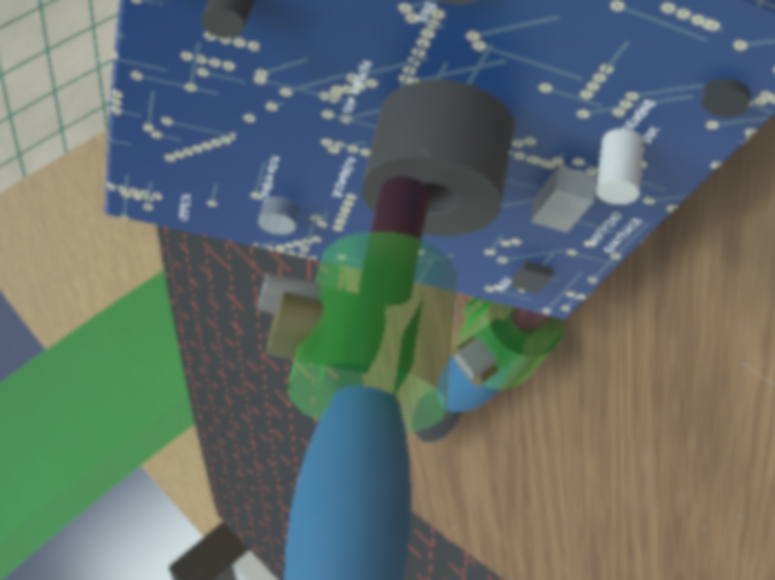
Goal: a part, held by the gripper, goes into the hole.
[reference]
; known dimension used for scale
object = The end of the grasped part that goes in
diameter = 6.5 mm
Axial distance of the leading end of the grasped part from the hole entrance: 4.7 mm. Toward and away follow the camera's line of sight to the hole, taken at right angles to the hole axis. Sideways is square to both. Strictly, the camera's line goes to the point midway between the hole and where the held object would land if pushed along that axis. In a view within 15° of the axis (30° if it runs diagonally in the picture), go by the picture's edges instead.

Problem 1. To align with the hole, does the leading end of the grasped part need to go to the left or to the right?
Right
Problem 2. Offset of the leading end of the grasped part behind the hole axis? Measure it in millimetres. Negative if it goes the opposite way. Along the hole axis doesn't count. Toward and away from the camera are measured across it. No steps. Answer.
-8
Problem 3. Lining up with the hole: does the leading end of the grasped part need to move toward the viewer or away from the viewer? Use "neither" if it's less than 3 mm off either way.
Away
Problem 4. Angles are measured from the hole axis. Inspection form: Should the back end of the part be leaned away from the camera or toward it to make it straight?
The back end should be leaned 2.7° away from the camera.
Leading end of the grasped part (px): [405, 191]
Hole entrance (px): [431, 198]
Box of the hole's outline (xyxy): [404, 183, 458, 213]
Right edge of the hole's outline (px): [458, 203]
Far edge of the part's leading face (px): [402, 205]
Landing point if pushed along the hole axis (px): [411, 160]
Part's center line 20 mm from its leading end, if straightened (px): [377, 333]
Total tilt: 2.7°
